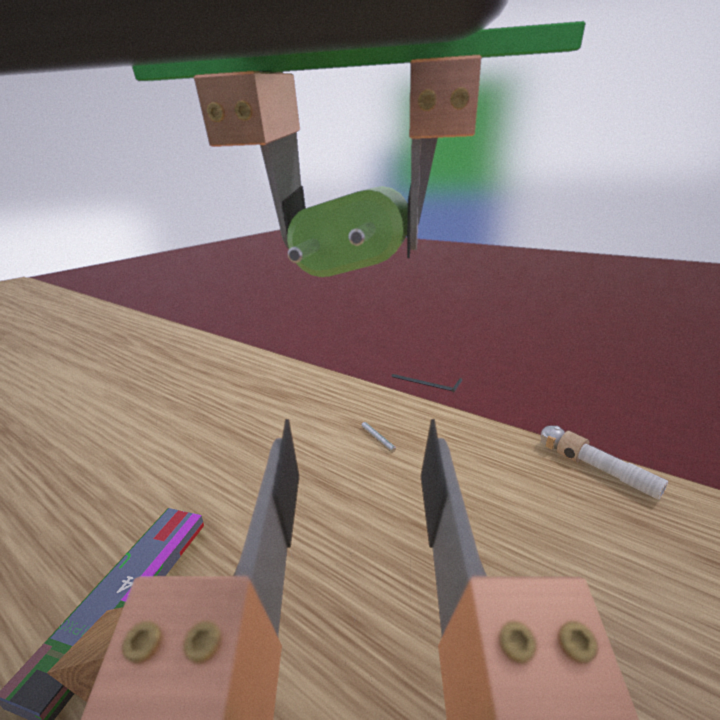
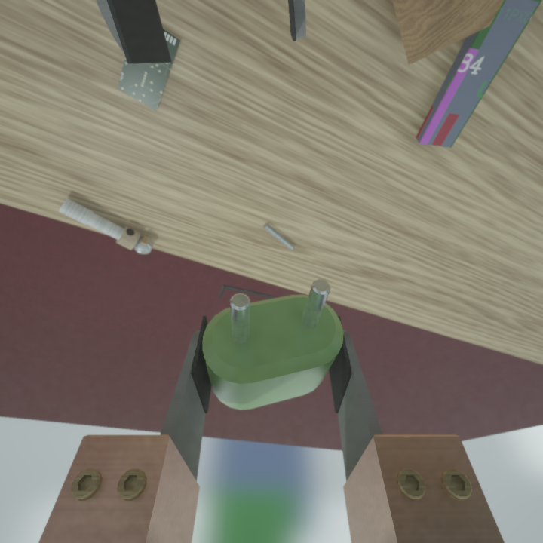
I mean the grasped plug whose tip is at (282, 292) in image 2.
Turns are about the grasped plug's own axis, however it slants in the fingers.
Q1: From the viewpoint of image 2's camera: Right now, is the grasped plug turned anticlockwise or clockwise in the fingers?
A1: Anticlockwise

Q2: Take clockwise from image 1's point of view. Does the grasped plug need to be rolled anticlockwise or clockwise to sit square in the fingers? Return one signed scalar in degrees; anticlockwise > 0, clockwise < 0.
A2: -15

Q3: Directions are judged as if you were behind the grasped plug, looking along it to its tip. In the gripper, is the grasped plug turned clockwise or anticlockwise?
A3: Clockwise

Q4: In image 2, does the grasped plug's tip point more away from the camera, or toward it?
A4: Toward

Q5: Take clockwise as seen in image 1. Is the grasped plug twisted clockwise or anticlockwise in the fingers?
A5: Anticlockwise
